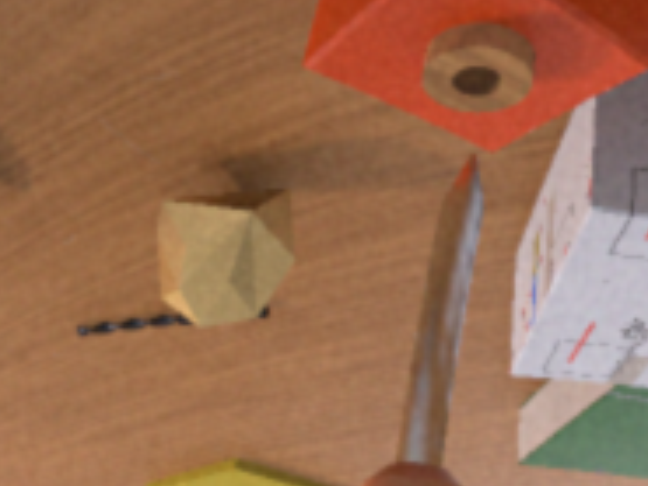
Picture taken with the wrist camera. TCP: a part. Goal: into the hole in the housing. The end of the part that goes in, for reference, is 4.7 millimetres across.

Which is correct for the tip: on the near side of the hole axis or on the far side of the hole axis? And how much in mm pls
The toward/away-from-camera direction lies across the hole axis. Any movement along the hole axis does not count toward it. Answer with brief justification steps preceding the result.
Tip at [473, 155], hole at [477, 81]
Gap along the axis ≈ 9.9 mm
Pushed straight in, it lands at [481, 92]
Its miss has a component of 10.8 px to the far side
Scale that way ≈ 5.14 px/mm
Offset = 10.8 / 5.14 = 2.1 mm
Answer: Far side, 2.1 mm

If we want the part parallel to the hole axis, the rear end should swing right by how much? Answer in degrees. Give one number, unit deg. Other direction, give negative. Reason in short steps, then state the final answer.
Tip at [473, 155]
30 mm back along its center line: [428, 393]
If it were straight, that would be at [454, 392]
The difference has a component of 25.5 px left
At about 9.78 px/mm, that's 25.5 / 9.78 = 2.6 mm
Its rear end leans asin(2.6 / 30) = 5° that way, so its tip points right
Answer: +5
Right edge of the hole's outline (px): [502, 82]
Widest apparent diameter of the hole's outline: 51 px
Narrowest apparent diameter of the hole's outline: 30 px
